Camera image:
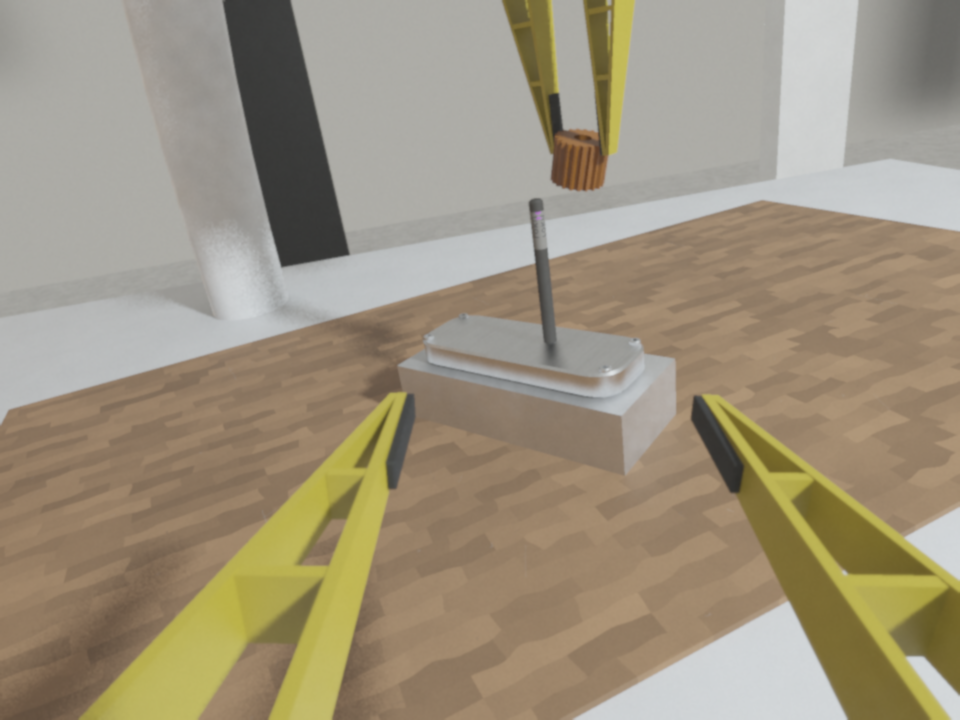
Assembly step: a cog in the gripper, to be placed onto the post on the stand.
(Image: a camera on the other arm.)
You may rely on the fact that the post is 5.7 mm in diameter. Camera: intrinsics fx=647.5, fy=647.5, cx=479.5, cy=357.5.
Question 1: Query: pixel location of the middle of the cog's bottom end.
(577, 181)
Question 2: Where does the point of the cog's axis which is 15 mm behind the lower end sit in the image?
(582, 142)
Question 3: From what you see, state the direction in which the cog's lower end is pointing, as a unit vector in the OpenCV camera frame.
[-0.04, 0.79, 0.61]
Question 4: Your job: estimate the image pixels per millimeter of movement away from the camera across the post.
0.6
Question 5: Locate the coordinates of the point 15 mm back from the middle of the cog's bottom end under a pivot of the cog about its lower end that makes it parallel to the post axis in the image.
(573, 140)
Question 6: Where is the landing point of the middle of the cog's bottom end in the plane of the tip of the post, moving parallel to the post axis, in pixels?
(577, 190)
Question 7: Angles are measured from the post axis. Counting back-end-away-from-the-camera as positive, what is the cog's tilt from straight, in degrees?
-12 degrees
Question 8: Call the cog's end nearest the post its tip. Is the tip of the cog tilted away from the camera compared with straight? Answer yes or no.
yes
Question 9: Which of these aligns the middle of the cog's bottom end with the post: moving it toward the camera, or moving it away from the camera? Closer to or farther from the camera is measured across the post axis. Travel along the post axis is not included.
Toward
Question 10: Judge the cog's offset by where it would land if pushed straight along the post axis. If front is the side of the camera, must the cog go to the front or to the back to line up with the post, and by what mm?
To the front, 7 mm.
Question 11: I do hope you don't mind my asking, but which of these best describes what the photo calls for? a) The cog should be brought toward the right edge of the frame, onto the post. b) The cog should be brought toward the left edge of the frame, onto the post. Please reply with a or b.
b
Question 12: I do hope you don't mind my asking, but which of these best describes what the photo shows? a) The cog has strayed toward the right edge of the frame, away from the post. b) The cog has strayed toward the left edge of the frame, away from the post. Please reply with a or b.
a
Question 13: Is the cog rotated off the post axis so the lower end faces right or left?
Left
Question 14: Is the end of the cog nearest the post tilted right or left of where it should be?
left
